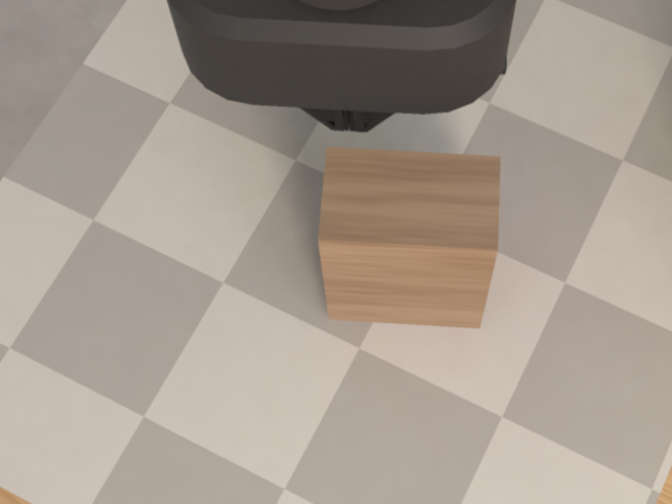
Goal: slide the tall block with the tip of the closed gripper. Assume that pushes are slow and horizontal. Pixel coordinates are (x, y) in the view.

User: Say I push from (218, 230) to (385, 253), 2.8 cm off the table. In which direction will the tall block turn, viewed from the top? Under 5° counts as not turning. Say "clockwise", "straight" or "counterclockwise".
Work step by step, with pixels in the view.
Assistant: In the view, it goes mostly right.
The center of mass is at (408, 243). Projected to the push's height, it's at (408, 256).
The push's line passes through the center of mass.
Pushing right, through the center of mass, slides it with almost no turn.
Answer: straight
